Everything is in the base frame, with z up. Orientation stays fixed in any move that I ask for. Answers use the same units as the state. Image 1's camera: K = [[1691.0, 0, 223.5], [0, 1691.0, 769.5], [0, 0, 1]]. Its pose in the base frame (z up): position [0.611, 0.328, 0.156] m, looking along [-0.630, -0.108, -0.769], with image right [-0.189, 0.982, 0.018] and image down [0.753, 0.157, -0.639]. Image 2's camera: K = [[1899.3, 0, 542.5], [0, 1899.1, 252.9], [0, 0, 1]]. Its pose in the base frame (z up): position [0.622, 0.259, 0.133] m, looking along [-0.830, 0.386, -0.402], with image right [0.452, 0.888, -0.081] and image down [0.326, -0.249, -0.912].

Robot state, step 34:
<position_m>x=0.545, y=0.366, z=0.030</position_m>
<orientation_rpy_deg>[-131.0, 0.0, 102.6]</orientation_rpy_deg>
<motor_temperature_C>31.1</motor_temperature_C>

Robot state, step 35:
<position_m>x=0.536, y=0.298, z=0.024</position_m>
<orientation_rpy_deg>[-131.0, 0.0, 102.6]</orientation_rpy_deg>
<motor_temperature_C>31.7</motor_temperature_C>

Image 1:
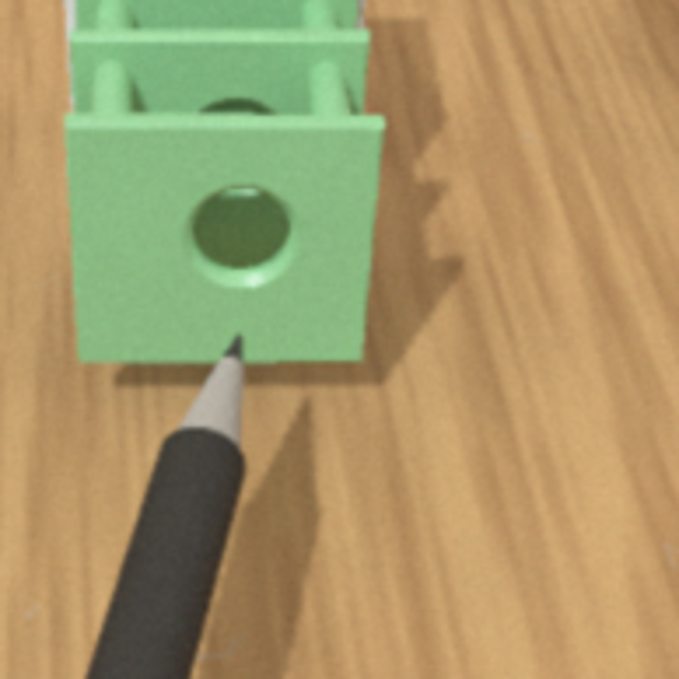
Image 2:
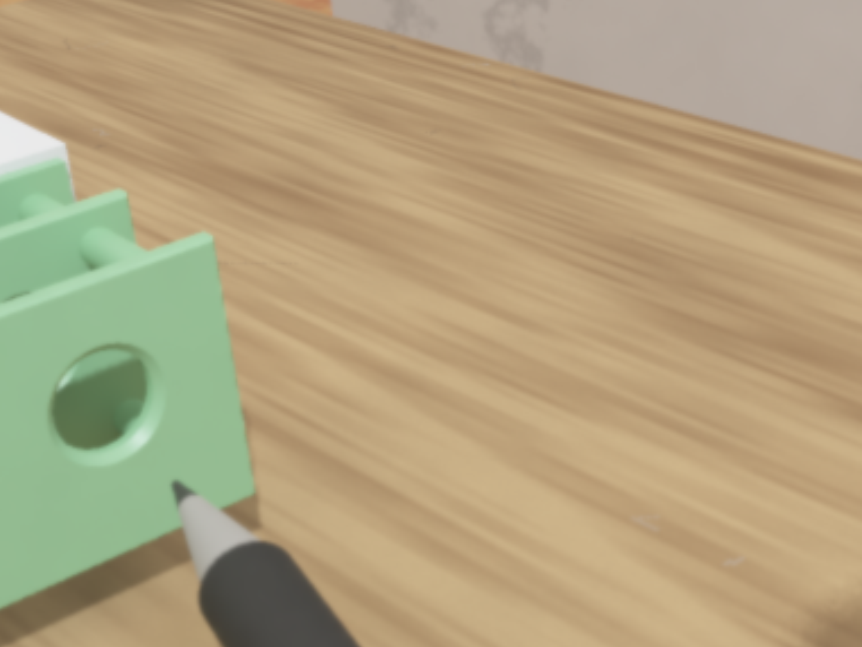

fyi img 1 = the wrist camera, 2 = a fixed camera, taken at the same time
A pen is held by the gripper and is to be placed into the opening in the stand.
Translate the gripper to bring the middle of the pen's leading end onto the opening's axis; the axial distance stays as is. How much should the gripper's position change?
x=0.000, y=0.001, z=0.004

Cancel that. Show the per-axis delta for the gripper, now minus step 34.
x=-0.009, y=-0.068, z=-0.006

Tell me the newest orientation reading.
[-131.0, 0.0, 102.6]
